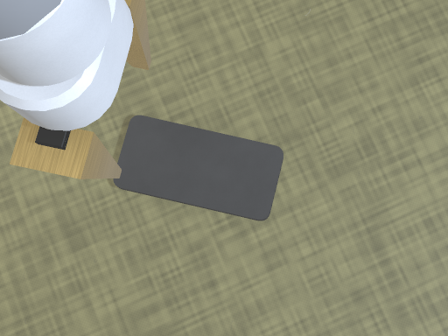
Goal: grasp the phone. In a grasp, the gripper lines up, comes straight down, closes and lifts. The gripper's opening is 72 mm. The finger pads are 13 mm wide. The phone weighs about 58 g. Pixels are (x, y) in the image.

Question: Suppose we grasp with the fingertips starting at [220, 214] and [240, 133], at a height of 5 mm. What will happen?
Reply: It's held firmly, and lifts cleanly.
